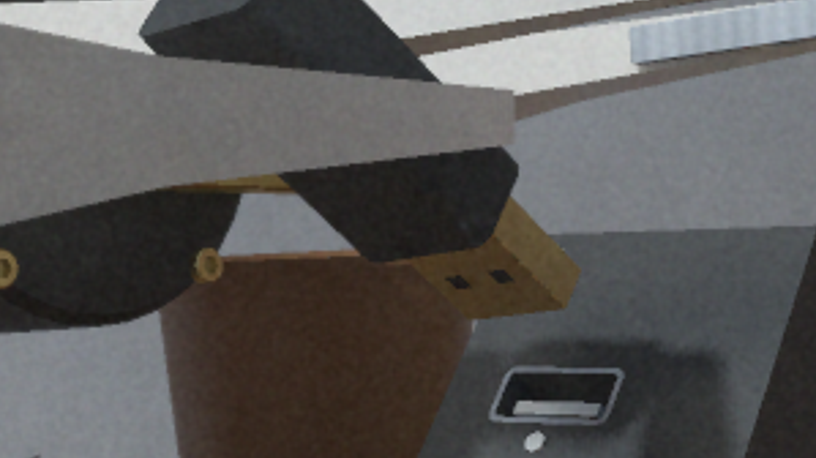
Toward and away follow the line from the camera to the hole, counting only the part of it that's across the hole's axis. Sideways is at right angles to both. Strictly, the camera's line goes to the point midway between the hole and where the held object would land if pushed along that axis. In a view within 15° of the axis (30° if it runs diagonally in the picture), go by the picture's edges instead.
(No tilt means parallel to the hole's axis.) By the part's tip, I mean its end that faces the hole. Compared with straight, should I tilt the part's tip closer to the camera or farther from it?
Farther from the camera.
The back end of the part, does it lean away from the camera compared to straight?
Yes
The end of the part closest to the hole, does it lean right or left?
It leans right.
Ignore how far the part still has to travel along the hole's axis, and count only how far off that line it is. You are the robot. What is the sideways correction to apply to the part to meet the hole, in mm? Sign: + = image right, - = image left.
-4 mm
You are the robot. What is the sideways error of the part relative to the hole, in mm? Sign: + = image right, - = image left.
+4 mm
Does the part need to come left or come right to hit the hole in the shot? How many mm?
Left, 4 mm
